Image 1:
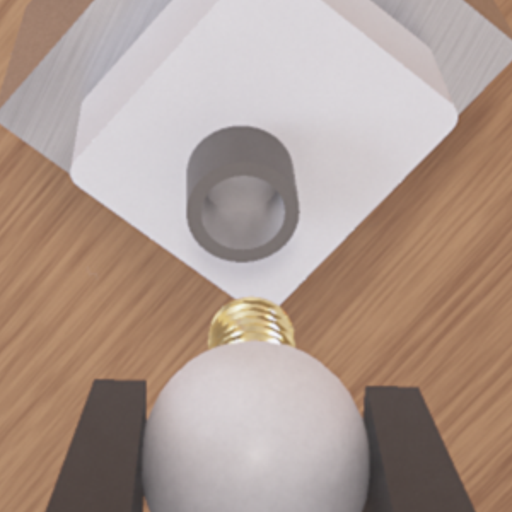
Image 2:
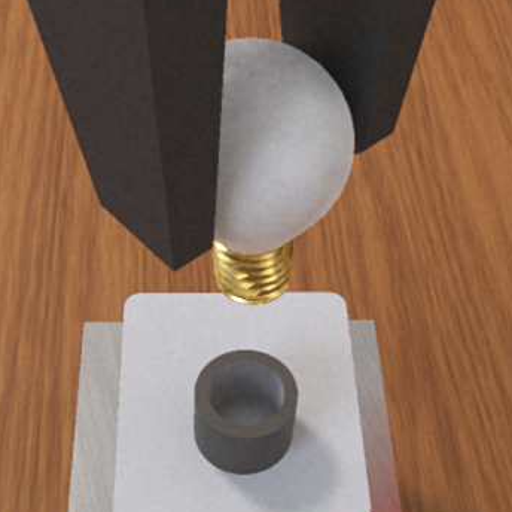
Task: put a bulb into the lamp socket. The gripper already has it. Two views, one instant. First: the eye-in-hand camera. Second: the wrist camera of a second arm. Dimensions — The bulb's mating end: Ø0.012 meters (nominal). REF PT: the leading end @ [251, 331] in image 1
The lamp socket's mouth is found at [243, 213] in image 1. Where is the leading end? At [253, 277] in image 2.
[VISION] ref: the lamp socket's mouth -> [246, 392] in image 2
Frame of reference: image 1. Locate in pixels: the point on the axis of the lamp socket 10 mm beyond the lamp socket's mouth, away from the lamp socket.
[245, 246]

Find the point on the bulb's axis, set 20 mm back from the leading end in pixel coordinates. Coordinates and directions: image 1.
[253, 420]

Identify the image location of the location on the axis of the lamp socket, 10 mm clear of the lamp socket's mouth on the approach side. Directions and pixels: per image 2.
[248, 360]

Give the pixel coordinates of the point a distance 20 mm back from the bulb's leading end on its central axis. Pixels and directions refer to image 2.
[252, 184]

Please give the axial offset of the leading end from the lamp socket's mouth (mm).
32.4

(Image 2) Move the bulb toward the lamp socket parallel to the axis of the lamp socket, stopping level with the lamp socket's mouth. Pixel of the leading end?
[245, 392]

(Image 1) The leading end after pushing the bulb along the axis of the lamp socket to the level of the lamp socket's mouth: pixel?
[242, 212]

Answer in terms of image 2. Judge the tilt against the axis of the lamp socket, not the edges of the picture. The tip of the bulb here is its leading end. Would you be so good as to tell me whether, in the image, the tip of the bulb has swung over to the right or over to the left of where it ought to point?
It has swung 3° over to the right.

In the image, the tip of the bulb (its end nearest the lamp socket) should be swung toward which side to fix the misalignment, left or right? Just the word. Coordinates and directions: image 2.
left
